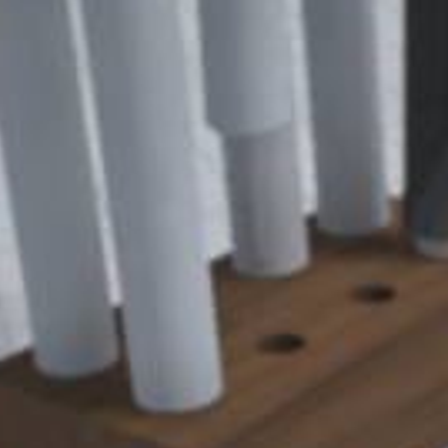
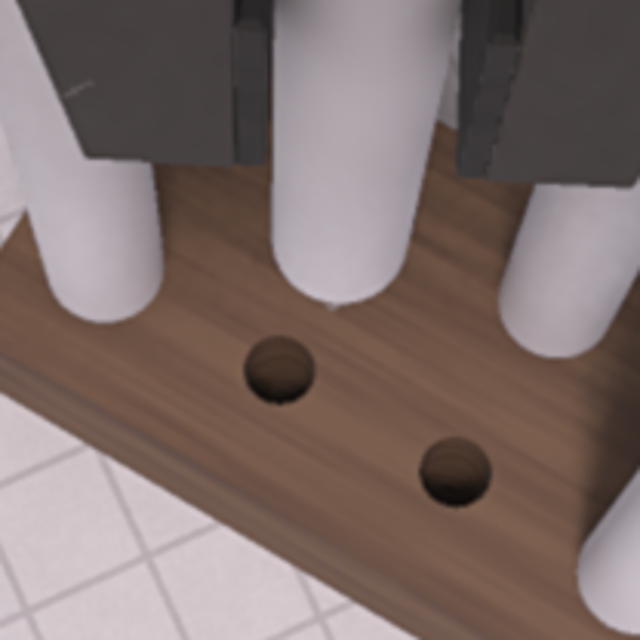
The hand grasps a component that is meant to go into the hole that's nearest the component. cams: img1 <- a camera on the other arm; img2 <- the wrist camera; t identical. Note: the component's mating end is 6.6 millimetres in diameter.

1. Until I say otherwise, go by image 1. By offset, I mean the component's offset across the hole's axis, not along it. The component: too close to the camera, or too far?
Too far
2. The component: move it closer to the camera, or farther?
Closer
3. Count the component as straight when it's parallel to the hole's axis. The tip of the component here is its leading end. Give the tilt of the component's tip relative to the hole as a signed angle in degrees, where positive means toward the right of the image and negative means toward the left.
-2.3°
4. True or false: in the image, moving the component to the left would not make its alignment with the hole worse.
False
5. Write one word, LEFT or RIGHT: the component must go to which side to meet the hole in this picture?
RIGHT
